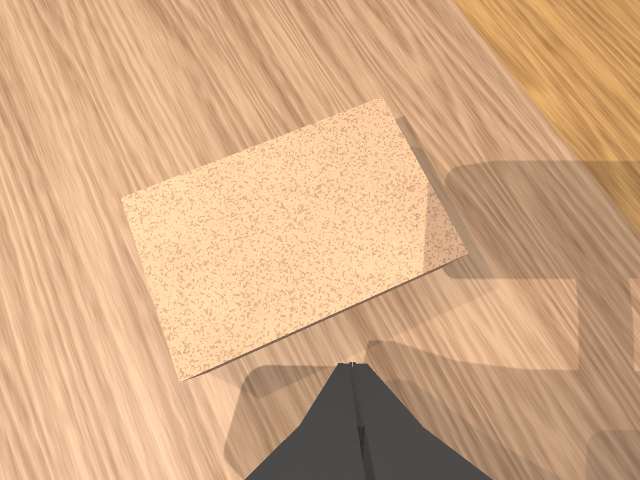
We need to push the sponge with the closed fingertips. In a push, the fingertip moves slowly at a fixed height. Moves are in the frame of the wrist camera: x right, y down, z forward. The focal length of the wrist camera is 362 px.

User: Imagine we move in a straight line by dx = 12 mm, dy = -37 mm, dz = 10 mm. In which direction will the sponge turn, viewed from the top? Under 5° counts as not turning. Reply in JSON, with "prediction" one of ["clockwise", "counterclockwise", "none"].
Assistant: {"prediction": "counterclockwise"}
